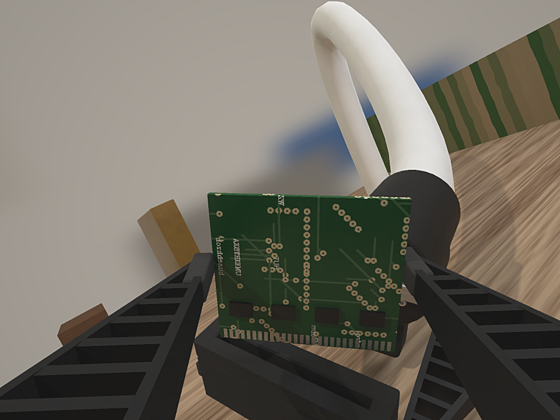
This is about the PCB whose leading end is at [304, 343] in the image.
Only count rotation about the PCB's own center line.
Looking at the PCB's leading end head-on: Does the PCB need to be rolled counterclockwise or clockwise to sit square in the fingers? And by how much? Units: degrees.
10° clockwise

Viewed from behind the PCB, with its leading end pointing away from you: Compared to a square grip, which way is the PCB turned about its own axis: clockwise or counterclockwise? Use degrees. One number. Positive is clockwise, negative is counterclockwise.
10

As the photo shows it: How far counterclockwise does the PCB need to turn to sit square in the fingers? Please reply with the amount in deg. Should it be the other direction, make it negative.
10
